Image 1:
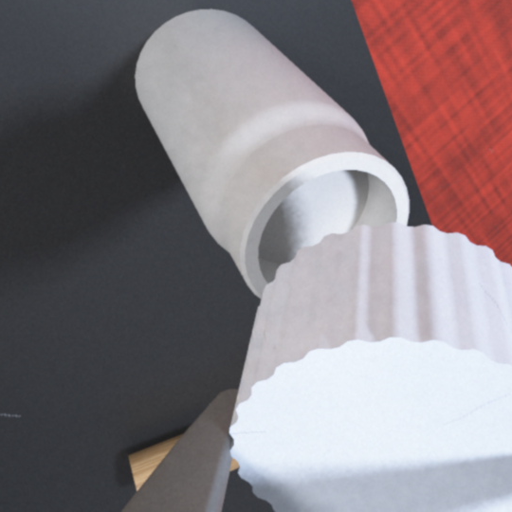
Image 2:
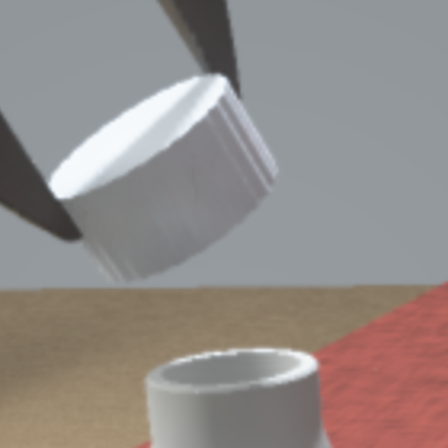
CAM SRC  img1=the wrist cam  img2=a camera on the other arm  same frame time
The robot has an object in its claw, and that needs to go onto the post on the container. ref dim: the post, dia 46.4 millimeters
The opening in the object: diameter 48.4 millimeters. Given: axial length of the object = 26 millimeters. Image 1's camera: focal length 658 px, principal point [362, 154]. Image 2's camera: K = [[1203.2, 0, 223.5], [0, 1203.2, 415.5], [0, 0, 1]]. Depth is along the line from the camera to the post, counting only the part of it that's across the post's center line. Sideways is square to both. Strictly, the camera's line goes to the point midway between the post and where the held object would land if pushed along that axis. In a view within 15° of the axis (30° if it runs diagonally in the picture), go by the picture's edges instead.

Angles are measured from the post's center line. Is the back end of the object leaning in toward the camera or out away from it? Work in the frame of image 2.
toward
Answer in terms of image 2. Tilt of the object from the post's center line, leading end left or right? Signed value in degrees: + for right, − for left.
25.7
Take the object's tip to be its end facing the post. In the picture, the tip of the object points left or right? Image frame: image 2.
right
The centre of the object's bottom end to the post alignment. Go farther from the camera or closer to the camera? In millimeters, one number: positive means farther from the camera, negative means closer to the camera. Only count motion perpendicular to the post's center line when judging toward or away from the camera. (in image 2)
-3.3
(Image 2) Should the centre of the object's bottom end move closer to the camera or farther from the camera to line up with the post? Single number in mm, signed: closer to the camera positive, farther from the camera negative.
3.3
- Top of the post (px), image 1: [331, 237]
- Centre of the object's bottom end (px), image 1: [394, 332]
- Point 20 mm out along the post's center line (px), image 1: [369, 286]
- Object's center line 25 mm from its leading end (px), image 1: [396, 449]
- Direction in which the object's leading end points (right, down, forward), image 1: [0.03, -0.53, 0.85]
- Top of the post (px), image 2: [231, 367]
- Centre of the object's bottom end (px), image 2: [188, 219]
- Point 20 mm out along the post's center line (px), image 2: [224, 293]
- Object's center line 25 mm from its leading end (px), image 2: [136, 138]
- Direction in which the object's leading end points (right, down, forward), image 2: [0.51, 0.74, 0.45]
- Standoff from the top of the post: 39.9 mm
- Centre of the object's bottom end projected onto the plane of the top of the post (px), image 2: [202, 367]
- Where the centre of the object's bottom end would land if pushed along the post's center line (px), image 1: [311, 221]
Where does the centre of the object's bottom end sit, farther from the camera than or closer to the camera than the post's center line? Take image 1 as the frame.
Closer
